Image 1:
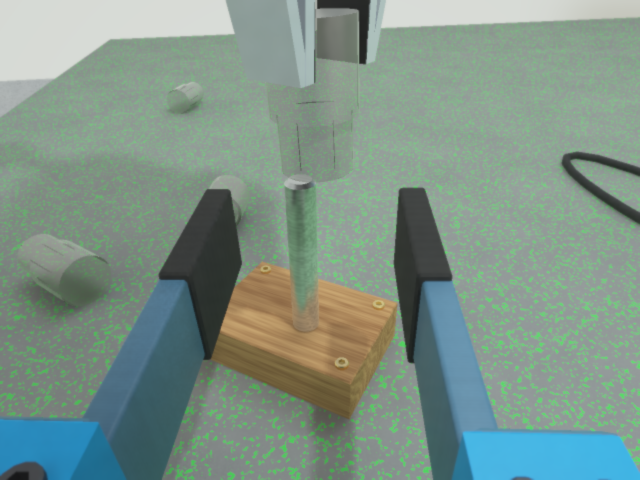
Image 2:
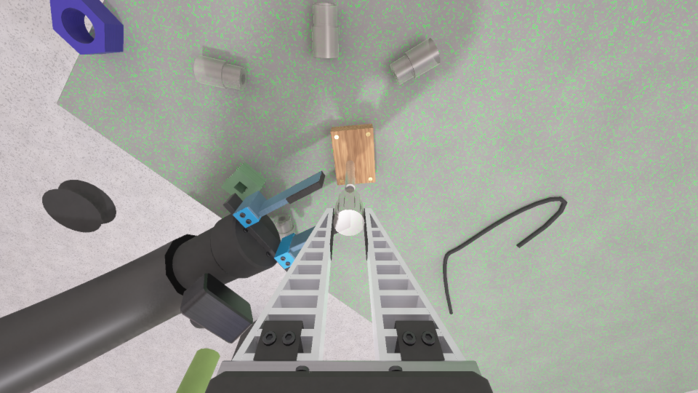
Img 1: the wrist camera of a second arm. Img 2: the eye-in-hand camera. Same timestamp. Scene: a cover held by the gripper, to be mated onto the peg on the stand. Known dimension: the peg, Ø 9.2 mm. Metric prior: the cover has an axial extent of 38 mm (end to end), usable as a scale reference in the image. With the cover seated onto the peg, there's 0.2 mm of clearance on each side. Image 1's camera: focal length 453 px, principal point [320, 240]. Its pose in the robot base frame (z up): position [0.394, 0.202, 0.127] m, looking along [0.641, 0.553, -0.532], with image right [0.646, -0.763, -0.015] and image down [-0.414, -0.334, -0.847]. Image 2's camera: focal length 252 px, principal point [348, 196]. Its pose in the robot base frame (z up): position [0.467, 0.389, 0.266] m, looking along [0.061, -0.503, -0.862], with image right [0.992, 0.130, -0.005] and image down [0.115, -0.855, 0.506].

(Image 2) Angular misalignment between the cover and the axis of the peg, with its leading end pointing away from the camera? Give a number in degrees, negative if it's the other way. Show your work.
Leading end at [349, 198]
30 mm back along its center line: [349, 217]
If it were straight, that would be at [349, 218]
The difference has a component of 1.3 px closer to the camera
At about 1.07 px/mm, that's 1.3 / 1.07 = 1.2 mm
Its back end leans asin(1.2 / 30) = 2° that way, so its leading end points farther from the camera
Answer: 2
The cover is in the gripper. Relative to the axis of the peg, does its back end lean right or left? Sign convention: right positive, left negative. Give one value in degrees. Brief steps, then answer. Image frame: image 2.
Leading end at [349, 198]
30 mm back along its center line: [349, 217]
If it were straight, that would be at [349, 218]
The difference has a component of 0.4 px left
At about 1.31 px/mm, that's 0.4 / 1.31 = 0.3 mm
Its back end leans asin(0.3 / 30) = 1° that way, so its leading end points right
Answer: -1
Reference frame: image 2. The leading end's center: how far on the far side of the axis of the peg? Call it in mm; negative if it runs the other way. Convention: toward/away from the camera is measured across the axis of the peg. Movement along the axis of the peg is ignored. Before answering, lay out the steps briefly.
Image 2: leading end at [349, 198], peg at [350, 189]
Image 1: leading end at [317, 168], peg at [300, 179]
Let g be the gap along the axis, d the offset away from image 2's camera, and s the offset to the right in image 2
s ≈ -0.4 mm
In image 2 it looks 8.1 mm out along the axis: 0.48 g + 0.88 d = 8.1
In image 1 it looks 2.8 mm out along the axis: 0.91 g - 0.24 d + 0.33 s = 2.8
Solving: g = 4.9 mm, d = 6.5 mm
Answer: 6.5
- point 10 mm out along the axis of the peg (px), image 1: [298, 145]
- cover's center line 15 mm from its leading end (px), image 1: [314, 113]
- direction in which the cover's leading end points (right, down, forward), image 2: [0.02, -0.47, 0.88]
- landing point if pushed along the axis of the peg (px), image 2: [349, 195]
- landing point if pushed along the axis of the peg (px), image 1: [318, 184]
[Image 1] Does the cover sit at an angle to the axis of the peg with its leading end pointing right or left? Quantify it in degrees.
2° right
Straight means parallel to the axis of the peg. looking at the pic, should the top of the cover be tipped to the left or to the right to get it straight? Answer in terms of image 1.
right
